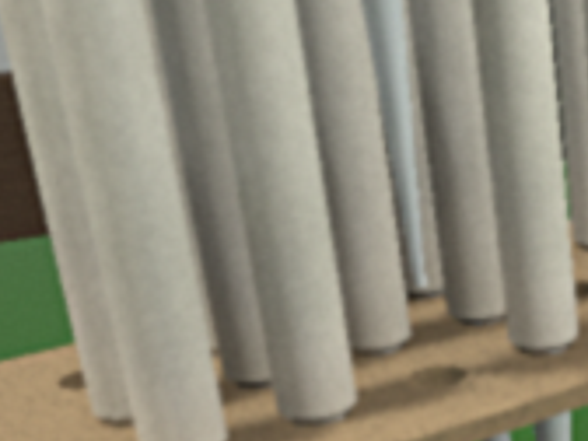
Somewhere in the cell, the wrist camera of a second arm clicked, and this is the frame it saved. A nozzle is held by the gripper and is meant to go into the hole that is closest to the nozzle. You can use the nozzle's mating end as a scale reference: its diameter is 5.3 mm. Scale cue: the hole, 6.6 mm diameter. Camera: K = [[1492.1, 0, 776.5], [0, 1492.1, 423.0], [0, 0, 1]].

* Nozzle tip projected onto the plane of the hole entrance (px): [432, 378]
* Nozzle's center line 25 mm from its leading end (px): [387, 48]
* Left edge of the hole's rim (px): [405, 380]
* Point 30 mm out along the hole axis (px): [400, 101]
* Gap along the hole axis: 10.6 mm
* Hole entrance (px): [436, 376]

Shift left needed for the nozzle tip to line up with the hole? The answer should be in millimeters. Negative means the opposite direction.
-0.5
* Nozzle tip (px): [420, 285]
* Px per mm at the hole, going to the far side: 3.3
